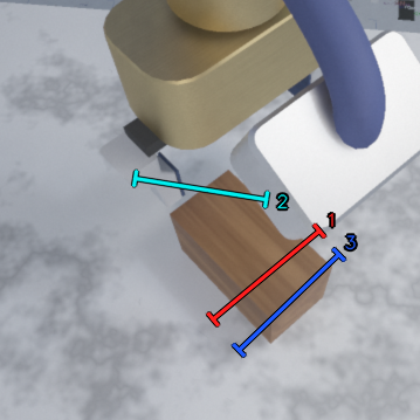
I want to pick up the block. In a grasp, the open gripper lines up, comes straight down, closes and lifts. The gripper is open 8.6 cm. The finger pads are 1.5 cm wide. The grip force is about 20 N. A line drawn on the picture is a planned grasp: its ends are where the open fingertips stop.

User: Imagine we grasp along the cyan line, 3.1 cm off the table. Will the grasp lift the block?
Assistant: No
